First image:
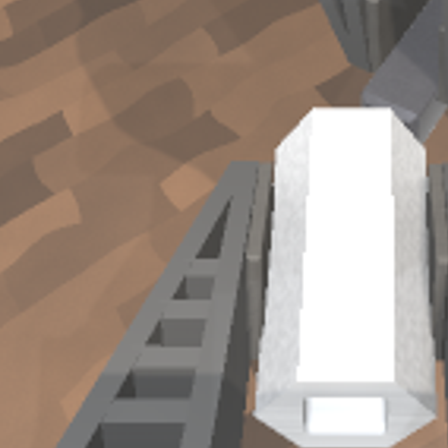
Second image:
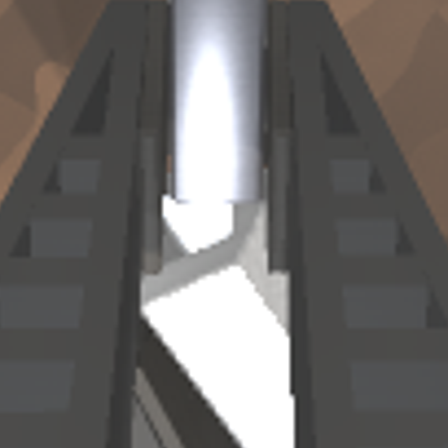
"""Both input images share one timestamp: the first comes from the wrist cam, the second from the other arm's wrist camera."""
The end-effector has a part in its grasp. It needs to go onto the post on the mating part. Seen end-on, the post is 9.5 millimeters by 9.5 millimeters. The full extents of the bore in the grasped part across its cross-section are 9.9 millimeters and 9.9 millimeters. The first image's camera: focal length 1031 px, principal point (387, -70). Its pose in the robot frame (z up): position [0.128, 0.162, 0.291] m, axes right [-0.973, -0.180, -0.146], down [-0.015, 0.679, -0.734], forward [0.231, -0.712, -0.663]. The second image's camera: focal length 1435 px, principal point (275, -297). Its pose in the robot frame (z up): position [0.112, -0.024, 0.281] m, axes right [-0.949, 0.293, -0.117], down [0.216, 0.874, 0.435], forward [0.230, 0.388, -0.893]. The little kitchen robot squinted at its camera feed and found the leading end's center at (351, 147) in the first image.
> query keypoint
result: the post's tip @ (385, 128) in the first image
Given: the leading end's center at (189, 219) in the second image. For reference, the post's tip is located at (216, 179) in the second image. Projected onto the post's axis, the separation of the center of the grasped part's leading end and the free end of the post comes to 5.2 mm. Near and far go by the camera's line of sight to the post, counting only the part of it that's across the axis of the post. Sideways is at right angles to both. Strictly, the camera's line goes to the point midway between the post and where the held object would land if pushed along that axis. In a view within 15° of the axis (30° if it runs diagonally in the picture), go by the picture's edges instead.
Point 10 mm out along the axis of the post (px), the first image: (350, 178)
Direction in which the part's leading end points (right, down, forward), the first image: [-0.01, -0.68, 0.74]
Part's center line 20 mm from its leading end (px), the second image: (278, 346)
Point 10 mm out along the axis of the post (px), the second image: (215, 257)
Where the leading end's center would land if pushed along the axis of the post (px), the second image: (189, 178)
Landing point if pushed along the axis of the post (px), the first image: (369, 122)
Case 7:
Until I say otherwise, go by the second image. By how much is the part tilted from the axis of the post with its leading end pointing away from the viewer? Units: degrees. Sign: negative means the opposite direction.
-1
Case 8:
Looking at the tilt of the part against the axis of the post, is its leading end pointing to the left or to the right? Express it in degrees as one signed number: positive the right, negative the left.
-29
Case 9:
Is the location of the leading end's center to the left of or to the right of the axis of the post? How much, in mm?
Left, 2.7 mm
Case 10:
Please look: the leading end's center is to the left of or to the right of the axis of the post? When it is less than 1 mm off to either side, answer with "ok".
Left
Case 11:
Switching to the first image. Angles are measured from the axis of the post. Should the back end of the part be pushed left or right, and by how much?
Left, 28°
